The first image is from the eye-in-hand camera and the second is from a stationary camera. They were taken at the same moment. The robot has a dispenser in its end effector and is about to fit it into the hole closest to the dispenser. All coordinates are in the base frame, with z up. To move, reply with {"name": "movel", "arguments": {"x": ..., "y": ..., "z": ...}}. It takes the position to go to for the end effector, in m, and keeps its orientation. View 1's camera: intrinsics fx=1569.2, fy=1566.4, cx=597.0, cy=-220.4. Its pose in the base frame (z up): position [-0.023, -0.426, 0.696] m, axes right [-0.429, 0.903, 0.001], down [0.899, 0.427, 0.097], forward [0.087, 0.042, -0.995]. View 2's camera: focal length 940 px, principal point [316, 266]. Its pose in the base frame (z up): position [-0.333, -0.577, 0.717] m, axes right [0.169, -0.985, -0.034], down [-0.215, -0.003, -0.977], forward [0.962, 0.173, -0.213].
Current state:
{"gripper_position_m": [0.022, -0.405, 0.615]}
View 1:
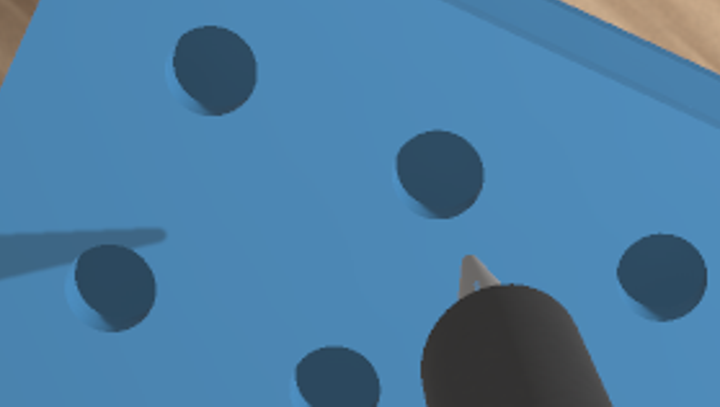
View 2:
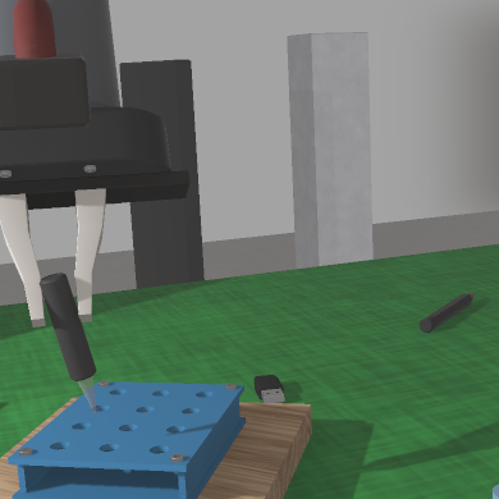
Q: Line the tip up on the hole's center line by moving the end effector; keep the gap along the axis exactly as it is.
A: {"name": "movel", "arguments": {"x": 0.022, "y": -0.410, "z": 0.615}}
